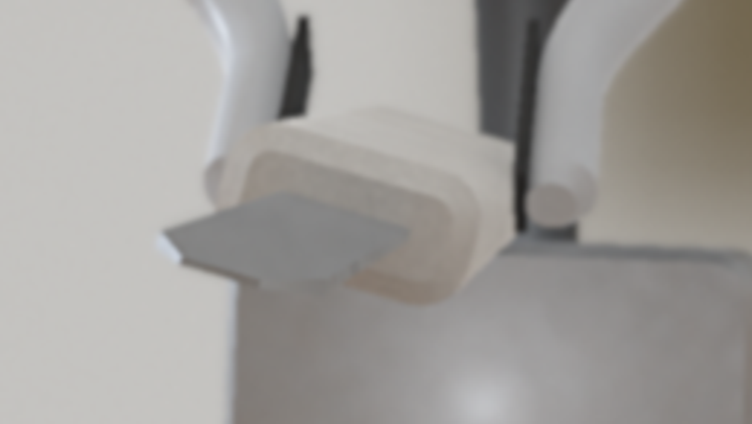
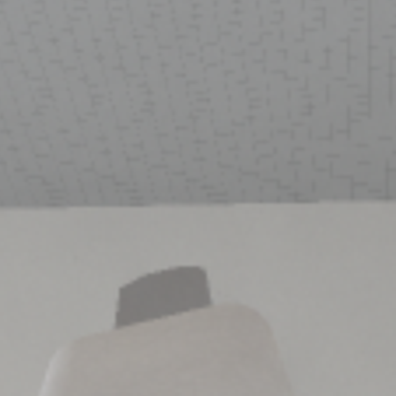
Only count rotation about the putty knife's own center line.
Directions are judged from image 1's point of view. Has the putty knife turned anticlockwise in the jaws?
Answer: no
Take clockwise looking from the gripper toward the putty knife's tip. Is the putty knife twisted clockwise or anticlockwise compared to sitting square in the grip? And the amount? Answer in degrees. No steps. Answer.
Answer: 15 degrees anticlockwise
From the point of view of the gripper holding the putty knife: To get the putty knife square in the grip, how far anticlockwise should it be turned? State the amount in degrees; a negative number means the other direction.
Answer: -15
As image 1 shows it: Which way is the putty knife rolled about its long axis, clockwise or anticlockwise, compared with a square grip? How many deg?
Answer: 15 degrees clockwise
